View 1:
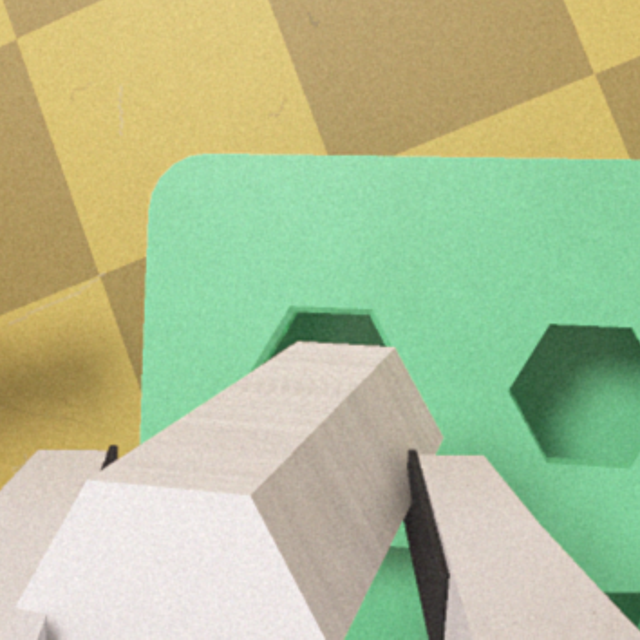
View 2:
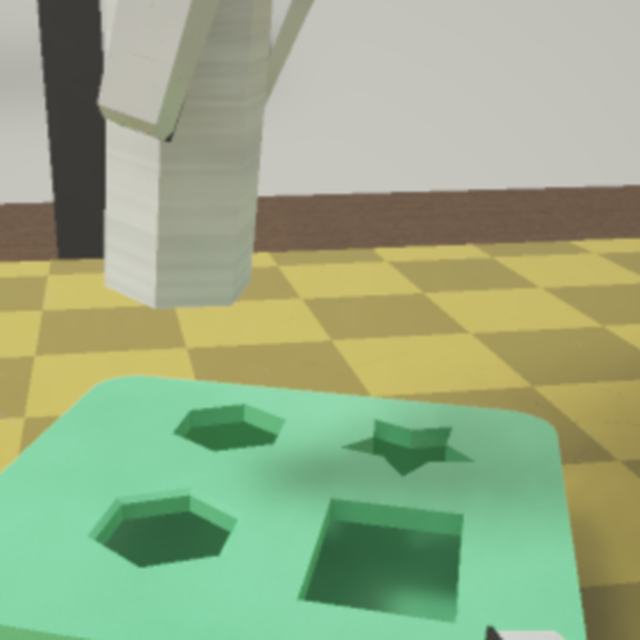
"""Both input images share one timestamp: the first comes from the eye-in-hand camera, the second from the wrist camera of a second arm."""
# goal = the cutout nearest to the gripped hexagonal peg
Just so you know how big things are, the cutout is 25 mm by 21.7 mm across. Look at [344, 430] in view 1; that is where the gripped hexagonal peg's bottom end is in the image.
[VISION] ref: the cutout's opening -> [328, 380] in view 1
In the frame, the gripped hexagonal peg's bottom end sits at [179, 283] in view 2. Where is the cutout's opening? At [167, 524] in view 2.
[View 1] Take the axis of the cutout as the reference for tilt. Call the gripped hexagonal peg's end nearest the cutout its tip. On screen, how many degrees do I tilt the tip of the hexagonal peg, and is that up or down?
5°, down
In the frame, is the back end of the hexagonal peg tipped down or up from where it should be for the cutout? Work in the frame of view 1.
down
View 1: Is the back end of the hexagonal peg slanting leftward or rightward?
It slants leftward.
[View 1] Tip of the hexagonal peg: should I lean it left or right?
Left.
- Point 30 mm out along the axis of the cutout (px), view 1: [282, 411]
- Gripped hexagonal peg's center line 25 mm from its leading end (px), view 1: [285, 498]
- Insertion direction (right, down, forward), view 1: [0.18, 0.04, 0.98]
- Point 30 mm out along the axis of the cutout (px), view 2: [161, 360]
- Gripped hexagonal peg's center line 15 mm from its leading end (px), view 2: [183, 193]
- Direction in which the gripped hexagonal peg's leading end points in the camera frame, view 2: [-0.07, 0.89, 0.45]
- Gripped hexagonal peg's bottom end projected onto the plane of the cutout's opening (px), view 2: [185, 496]
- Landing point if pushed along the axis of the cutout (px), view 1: [391, 384]
